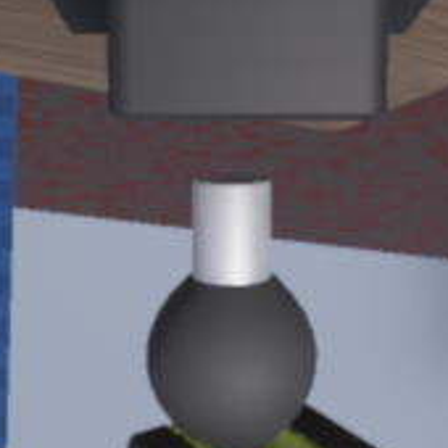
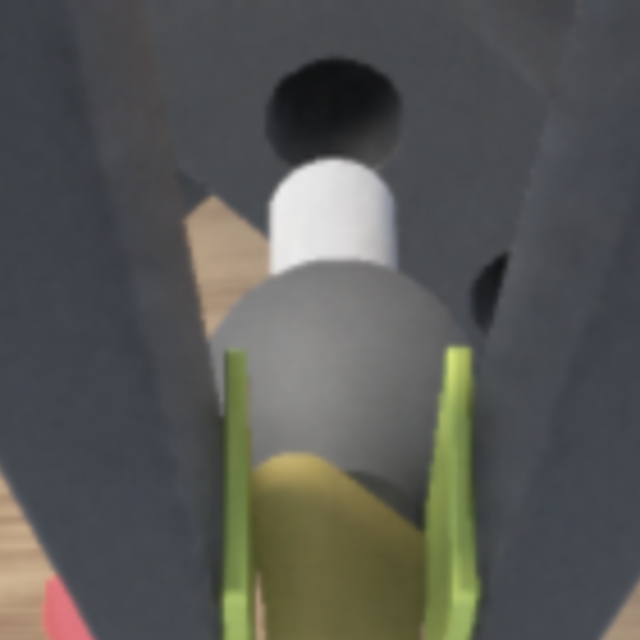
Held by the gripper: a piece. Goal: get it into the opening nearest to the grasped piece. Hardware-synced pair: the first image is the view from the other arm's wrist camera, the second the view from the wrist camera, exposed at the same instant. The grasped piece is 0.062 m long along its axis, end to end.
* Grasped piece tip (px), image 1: (231, 179)
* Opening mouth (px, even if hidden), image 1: (233, 92)
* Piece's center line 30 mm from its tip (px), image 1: (231, 404)
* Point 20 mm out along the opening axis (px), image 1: (232, 245)
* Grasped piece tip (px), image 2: (333, 211)
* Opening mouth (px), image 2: (335, 121)
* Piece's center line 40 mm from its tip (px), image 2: (341, 585)
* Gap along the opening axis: 11 mm
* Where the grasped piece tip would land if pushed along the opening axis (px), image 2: (331, 120)
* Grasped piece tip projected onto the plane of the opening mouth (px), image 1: (231, 92)
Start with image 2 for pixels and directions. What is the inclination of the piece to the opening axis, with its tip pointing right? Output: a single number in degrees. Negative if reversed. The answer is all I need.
0
